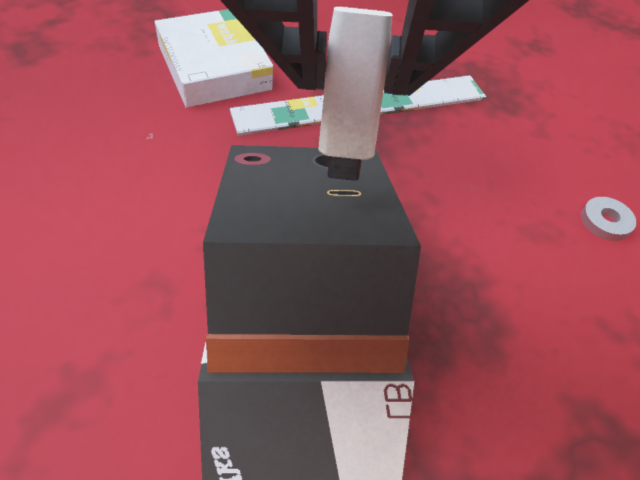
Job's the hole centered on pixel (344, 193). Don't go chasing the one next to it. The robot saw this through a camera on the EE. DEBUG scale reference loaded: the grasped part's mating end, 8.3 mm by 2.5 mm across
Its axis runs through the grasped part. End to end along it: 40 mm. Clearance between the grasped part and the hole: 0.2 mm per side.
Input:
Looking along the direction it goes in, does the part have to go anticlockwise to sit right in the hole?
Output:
Yes
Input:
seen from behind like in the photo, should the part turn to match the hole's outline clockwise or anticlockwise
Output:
anticlockwise
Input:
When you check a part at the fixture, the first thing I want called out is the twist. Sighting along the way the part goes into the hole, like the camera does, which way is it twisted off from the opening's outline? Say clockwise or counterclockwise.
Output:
clockwise
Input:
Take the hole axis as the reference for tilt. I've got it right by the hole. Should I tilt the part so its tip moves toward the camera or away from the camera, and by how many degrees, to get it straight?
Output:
Tip toward the camera, 3°
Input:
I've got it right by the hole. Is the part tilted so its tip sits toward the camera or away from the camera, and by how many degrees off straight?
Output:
Tip away from the camera, 3°
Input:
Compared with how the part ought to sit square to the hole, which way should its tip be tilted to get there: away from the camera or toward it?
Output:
Toward it
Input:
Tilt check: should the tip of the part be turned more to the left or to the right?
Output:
right
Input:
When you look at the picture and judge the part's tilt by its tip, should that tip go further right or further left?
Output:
The tip should go further right.
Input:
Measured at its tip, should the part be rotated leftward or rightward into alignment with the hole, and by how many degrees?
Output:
Rightward, 2°
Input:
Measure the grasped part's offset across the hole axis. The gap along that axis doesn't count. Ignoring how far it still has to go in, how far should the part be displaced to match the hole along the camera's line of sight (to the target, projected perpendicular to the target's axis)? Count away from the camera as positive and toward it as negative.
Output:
+11.1 mm
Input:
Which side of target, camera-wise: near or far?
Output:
Near.
